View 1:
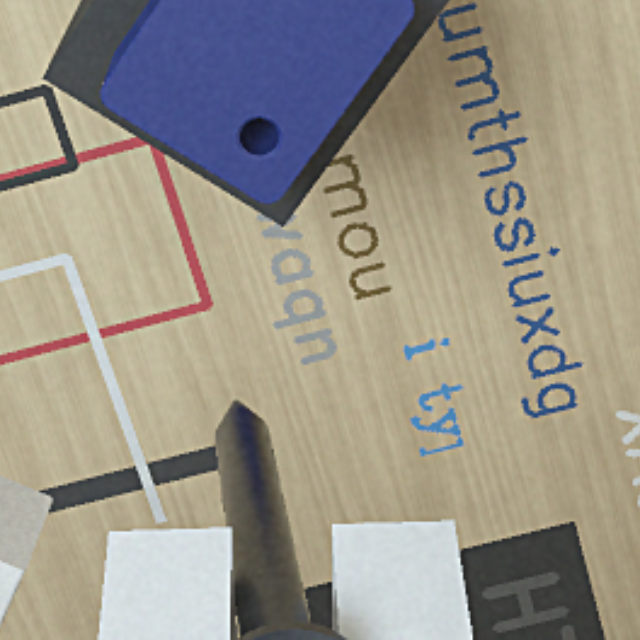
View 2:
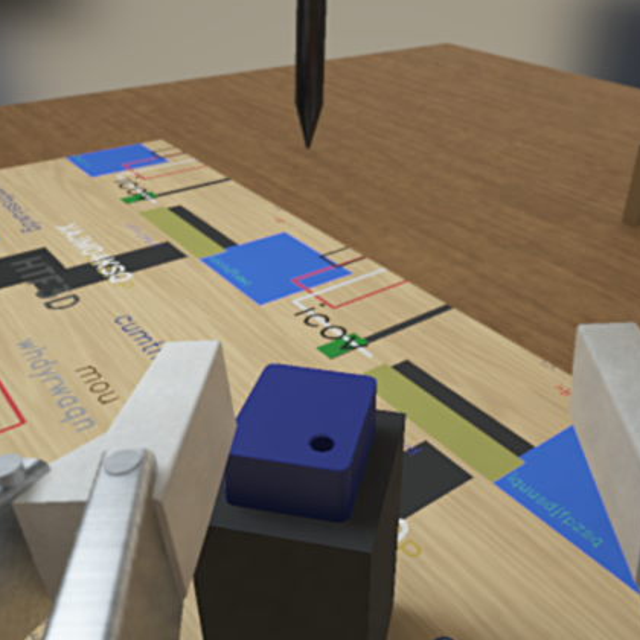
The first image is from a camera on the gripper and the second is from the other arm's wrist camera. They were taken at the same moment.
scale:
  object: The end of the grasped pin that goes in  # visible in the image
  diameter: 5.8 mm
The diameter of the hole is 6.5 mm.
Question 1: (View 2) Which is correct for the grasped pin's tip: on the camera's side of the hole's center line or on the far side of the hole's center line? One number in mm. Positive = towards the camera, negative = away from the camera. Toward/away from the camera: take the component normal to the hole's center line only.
2.5
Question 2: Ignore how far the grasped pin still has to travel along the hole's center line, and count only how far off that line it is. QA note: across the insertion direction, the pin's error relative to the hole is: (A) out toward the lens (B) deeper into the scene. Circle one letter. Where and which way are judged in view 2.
A
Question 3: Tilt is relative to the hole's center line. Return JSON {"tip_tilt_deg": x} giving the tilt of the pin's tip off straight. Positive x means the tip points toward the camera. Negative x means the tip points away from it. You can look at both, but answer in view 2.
{"tip_tilt_deg": 7}
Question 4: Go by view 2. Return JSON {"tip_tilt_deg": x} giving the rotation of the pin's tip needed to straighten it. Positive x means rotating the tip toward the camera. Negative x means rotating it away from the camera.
{"tip_tilt_deg": -7}
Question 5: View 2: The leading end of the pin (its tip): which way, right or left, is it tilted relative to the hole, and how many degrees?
Left, 3°
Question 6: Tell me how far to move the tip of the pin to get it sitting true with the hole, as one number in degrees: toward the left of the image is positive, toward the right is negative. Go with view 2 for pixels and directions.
-3°
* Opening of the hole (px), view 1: (259, 138)
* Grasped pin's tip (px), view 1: (236, 402)
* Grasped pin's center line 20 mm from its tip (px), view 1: (251, 491)
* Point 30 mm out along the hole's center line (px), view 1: (259, 208)
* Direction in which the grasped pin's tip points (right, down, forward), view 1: [-0.10, -0.18, 0.98]
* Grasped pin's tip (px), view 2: (307, 148)
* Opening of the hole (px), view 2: (322, 442)
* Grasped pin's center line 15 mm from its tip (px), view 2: (309, 70)
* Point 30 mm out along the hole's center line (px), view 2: (321, 349)
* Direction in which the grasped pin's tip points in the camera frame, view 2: [-0.06, 0.90, 0.43]
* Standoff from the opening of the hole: 80.9 mm
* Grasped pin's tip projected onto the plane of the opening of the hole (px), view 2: (314, 449)
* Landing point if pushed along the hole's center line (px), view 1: (242, 148)
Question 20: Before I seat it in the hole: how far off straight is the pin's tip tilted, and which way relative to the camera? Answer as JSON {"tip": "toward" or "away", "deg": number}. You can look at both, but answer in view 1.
{"tip": "away", "deg": 6}
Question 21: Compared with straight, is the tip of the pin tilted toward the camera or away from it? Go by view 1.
The tip is tilted 6° away from the camera.
